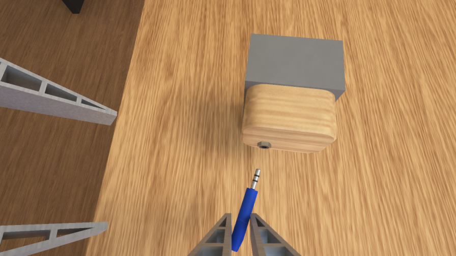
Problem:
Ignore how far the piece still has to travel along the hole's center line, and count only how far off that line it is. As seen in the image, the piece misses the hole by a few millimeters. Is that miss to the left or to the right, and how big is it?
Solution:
To the left, 2 mm
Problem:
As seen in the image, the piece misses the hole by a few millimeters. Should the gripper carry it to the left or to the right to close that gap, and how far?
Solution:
To the right, 2 mm
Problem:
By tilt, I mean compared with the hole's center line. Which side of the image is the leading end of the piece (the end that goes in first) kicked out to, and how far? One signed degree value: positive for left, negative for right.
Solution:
-12°
